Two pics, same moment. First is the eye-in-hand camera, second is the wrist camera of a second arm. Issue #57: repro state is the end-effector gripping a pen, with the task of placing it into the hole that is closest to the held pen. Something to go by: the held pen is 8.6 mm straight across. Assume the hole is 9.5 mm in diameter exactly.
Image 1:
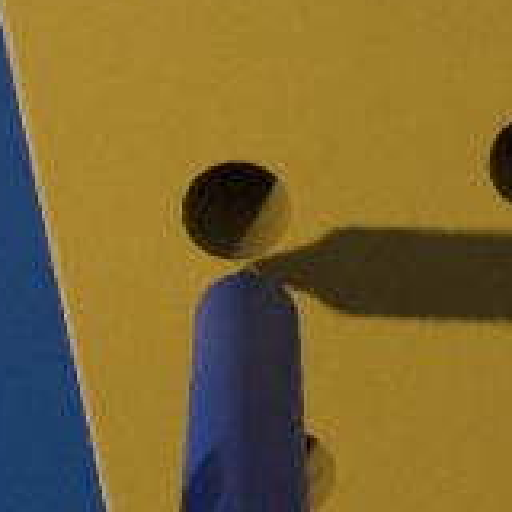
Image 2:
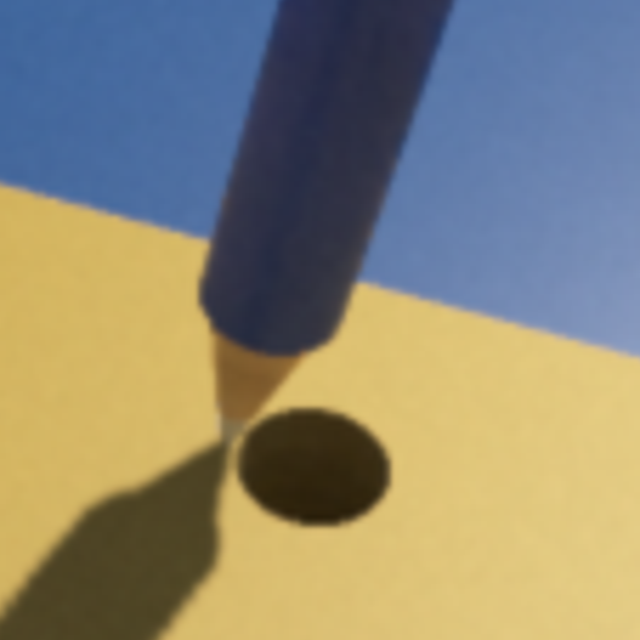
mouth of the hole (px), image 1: x=236, y=211
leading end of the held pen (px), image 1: x=246, y=268
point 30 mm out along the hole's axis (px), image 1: x=250, y=383
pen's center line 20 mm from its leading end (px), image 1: x=246, y=354
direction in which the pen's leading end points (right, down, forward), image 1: [0.04, -0.22, 0.98]
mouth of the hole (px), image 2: x=313, y=466
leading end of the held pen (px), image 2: x=226, y=439
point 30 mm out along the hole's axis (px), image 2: x=367, y=103
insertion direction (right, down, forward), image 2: [0.01, 0.67, 0.74]
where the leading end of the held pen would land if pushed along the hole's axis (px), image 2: x=226, y=441
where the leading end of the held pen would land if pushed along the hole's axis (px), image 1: x=246, y=267
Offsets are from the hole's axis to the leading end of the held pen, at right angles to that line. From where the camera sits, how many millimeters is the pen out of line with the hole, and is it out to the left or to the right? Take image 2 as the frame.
5.4 mm, to the left
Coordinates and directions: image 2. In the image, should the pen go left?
No
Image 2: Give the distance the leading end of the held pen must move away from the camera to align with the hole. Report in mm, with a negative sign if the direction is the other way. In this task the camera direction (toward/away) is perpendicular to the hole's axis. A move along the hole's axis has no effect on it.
-1.1
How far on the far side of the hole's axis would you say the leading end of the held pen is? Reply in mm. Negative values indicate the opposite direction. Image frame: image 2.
+1.1
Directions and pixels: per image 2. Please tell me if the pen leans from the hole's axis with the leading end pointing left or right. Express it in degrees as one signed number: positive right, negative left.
-7
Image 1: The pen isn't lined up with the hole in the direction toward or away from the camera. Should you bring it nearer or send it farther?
Nearer
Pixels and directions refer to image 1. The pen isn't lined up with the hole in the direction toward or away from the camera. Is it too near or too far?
Too far
